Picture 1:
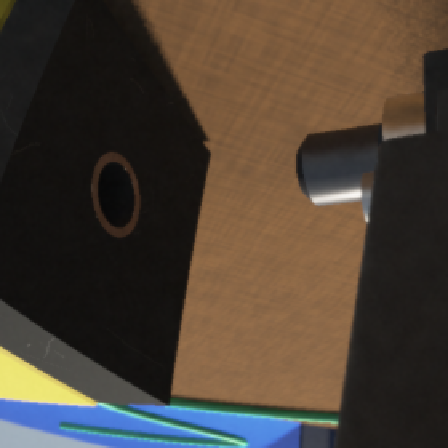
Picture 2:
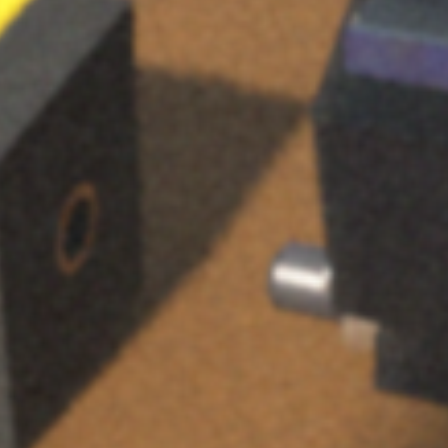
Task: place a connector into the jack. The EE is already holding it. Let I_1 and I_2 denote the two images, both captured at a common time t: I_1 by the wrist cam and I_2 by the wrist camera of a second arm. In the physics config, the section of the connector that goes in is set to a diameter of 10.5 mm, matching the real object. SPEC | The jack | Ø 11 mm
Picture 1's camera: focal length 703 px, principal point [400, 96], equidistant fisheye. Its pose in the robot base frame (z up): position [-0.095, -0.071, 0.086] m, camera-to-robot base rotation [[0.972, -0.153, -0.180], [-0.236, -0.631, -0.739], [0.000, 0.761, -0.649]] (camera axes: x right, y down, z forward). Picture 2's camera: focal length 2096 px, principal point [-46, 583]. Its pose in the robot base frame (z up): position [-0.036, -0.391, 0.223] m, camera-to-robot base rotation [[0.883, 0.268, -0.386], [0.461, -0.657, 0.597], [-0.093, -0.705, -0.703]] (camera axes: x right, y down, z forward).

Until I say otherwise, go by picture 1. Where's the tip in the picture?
[304, 171]
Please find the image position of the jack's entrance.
[116, 194]
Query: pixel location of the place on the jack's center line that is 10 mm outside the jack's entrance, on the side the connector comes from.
[168, 188]
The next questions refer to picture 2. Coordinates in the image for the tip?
[275, 273]
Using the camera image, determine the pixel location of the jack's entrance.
[77, 228]
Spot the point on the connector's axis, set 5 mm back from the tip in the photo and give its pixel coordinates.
[306, 280]
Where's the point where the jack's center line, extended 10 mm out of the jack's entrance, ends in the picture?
[135, 241]
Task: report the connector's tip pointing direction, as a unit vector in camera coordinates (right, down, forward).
[-0.88, -0.27, 0.39]
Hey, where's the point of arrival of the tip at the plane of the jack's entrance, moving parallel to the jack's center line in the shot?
[77, 228]
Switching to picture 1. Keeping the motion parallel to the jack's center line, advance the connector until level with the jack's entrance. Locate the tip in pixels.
[116, 194]
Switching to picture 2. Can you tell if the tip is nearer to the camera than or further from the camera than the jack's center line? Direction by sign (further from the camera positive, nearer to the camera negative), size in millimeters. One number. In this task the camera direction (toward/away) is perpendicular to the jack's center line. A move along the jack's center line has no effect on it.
0.0
